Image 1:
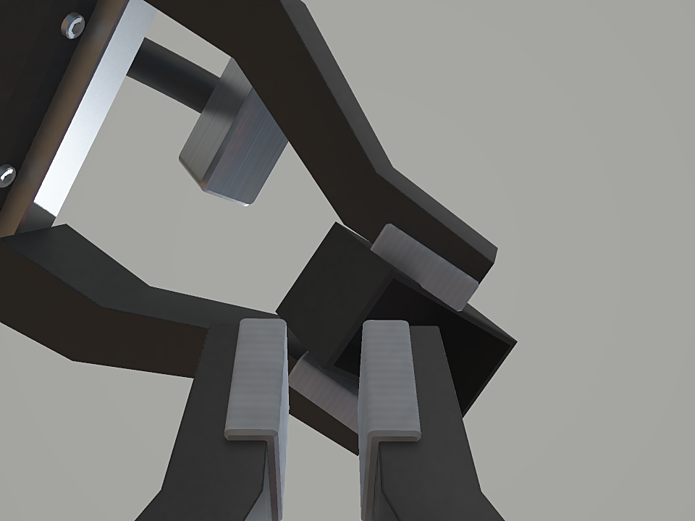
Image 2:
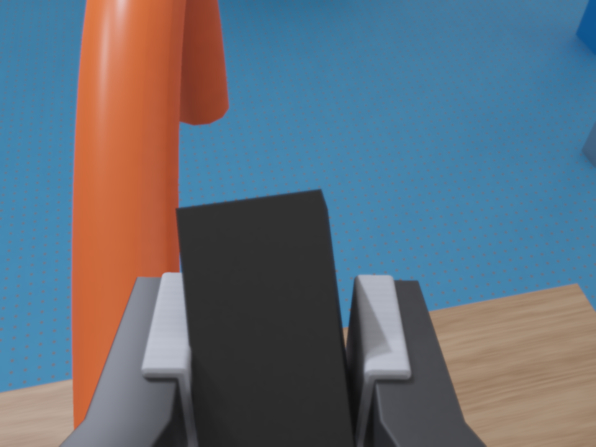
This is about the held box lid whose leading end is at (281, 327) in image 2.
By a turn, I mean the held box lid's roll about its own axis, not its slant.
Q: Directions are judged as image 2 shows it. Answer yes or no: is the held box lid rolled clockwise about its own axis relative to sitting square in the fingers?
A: no
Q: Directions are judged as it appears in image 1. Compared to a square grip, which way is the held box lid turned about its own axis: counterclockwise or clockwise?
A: clockwise
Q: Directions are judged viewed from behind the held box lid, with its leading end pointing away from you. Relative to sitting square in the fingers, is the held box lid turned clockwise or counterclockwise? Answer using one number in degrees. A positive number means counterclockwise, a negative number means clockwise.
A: 7
